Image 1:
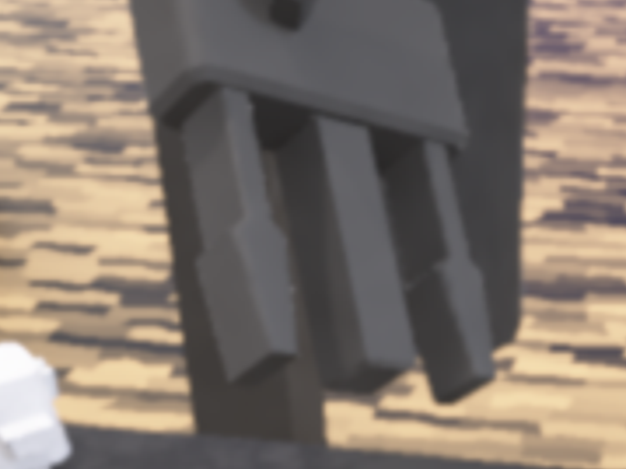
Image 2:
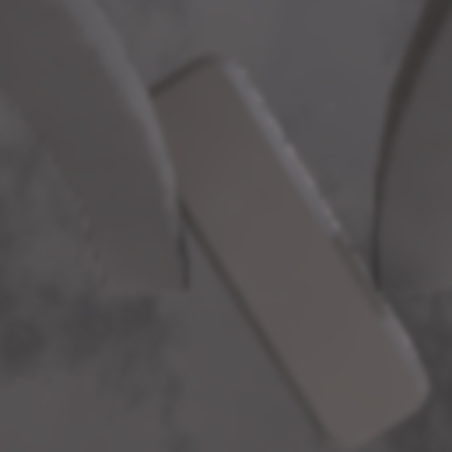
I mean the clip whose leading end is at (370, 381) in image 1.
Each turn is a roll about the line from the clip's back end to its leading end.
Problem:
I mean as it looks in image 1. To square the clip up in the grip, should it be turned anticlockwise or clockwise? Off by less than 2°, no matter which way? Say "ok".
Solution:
Anticlockwise
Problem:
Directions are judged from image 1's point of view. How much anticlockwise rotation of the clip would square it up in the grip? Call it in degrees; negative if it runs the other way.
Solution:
31.6
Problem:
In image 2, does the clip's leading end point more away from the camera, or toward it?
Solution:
Away
